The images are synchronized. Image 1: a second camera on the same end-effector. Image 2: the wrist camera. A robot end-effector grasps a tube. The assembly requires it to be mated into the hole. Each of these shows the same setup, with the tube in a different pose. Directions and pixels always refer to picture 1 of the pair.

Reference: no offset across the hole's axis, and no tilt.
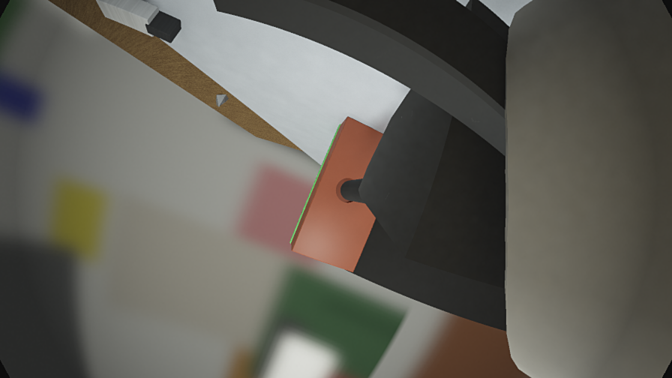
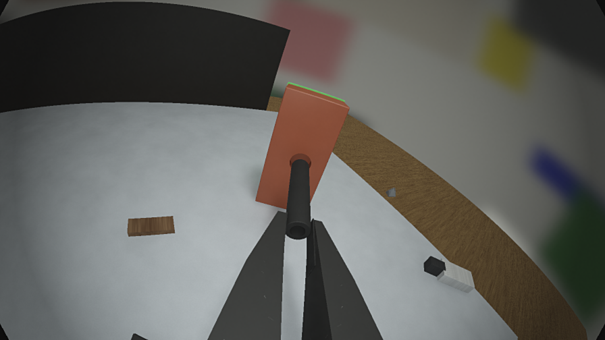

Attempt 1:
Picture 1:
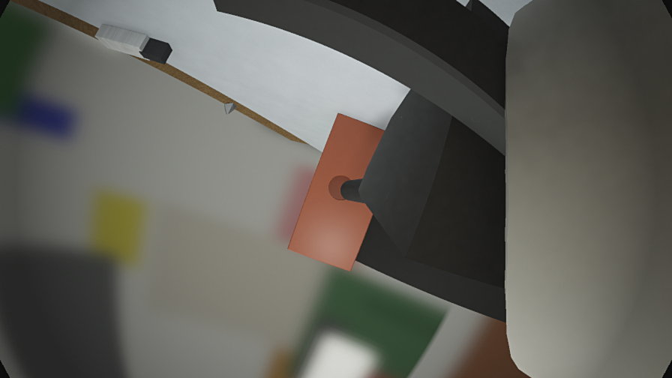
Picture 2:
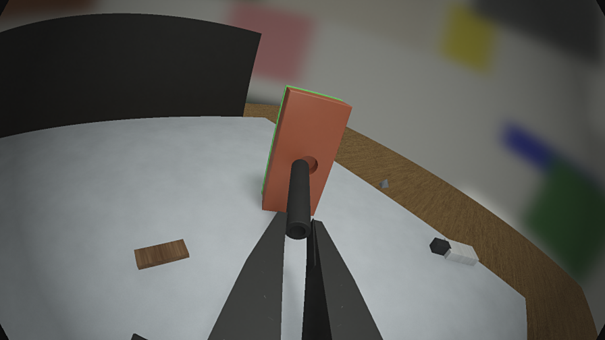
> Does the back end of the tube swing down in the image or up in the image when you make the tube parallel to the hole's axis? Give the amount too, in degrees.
0°
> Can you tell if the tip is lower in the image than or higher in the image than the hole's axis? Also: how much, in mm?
2.2 mm lower
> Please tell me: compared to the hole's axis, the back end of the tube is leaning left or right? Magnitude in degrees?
10° right
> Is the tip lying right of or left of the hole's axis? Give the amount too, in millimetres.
7.2 mm right
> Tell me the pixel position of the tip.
(350, 190)
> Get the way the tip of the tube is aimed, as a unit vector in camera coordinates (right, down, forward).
[-0.19, 0.00, 0.98]

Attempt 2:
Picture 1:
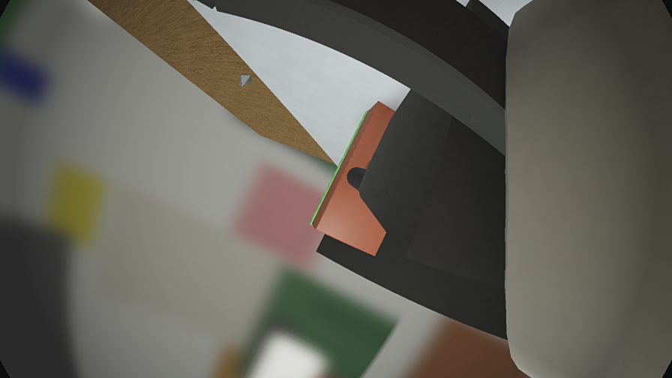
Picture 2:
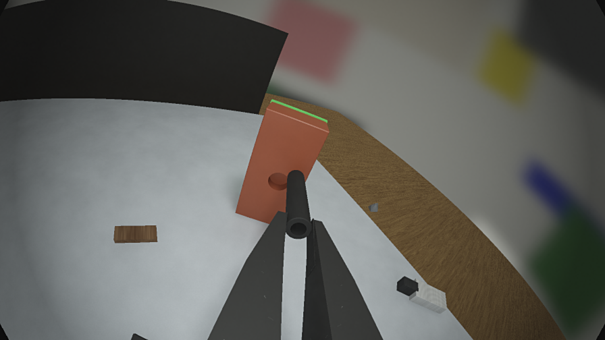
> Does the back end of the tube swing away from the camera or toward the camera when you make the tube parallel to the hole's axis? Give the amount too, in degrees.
6° away
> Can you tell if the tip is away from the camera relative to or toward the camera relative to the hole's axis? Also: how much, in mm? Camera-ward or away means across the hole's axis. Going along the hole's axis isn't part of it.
18.2 mm toward
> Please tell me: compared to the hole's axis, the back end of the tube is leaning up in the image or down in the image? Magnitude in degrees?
8° down
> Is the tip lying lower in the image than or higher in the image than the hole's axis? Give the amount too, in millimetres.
1.1 mm lower
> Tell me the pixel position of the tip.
(356, 177)
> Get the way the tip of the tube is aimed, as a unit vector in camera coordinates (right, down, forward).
[-0.12, -0.15, 0.98]

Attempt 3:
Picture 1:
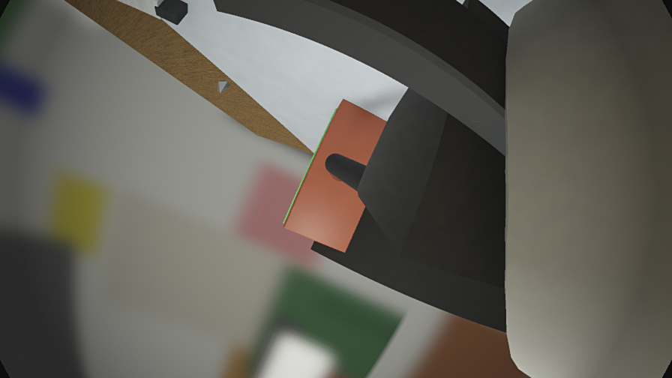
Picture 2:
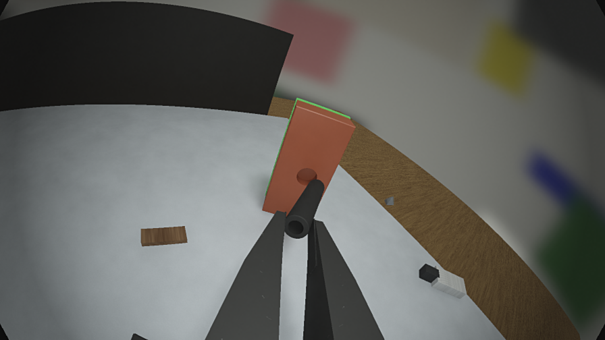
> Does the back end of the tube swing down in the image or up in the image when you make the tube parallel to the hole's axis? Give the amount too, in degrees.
17° up
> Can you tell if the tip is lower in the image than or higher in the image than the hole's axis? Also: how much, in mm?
3.1 mm higher
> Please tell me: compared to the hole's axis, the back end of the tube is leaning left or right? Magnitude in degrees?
10° right
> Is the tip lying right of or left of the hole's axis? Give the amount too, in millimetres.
8.5 mm left
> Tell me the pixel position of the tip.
(334, 163)
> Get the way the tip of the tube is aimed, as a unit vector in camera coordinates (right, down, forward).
[-0.36, -0.29, 0.89]
